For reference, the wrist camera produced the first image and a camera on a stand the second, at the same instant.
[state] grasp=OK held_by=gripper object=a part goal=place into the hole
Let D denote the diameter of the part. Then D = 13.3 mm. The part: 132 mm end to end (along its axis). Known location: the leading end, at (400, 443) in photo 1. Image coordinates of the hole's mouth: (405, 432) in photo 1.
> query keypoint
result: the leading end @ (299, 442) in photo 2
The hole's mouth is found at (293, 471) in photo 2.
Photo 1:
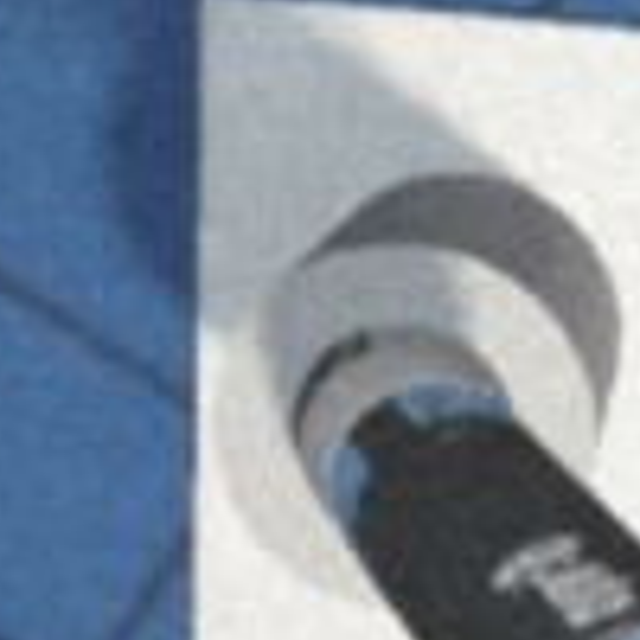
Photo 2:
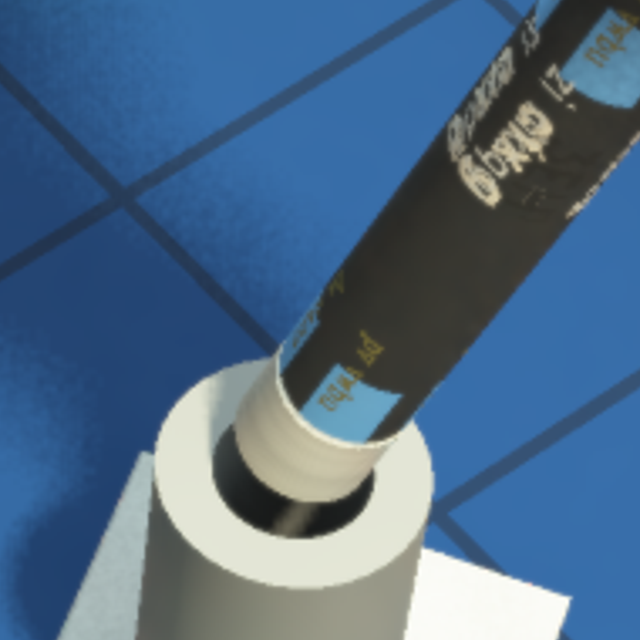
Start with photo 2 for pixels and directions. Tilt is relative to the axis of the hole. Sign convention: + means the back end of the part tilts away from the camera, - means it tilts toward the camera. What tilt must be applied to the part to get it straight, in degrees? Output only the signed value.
+3
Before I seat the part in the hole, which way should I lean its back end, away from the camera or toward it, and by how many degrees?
Away from the camera, by 3 degrees.
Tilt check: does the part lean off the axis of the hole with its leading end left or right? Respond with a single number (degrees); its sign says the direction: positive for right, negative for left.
-16
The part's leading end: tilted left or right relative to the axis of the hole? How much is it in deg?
Left, 16°
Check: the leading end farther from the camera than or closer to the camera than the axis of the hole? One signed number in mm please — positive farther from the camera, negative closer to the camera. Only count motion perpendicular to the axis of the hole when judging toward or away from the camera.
0.1
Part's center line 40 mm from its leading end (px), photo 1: (524, 590)
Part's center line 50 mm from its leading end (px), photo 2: (502, 180)
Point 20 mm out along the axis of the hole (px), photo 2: (311, 350)
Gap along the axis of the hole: 4.7 mm
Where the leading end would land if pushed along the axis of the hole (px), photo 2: (295, 470)
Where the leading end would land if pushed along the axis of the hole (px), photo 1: (407, 430)
